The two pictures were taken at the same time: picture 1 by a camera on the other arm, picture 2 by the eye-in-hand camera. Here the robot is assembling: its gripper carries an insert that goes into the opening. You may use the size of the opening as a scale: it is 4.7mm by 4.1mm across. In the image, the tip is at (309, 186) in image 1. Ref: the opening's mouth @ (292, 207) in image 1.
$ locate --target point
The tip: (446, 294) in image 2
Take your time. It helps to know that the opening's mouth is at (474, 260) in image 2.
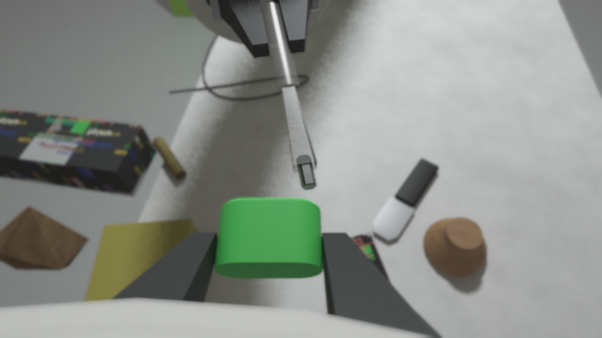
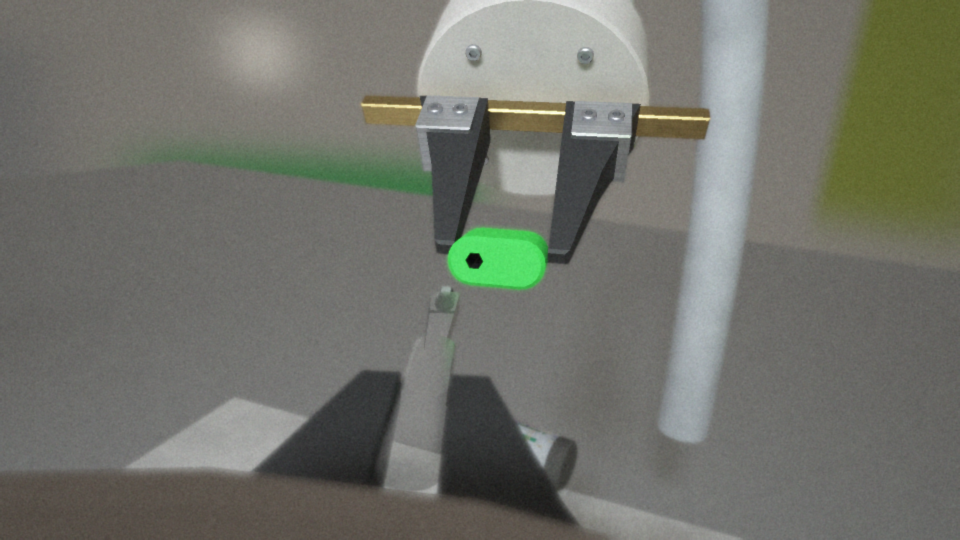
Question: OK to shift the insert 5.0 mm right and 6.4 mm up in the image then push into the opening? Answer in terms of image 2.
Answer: No. Swing the insert's back end 10 degrees left, pivoting on its tip. Then make that move, and guide it straight in.
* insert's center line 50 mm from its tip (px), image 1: (281, 60)
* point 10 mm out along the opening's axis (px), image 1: (292, 172)
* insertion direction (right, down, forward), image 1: [0.00, 0.85, -0.53]
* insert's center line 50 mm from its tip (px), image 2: (429, 372)
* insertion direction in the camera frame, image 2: [0.19, -0.21, 0.96]
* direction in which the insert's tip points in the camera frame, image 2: [0.01, -0.20, 0.98]
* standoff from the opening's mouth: 9.5 mm
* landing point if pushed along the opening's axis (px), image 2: (455, 284)
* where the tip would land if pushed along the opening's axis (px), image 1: (310, 218)
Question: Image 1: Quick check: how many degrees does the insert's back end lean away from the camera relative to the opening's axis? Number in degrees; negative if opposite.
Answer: -1
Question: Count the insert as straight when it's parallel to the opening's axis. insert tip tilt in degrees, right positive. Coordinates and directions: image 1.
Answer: 10
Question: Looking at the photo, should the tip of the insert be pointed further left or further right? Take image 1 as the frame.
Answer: It should be pointed further left.
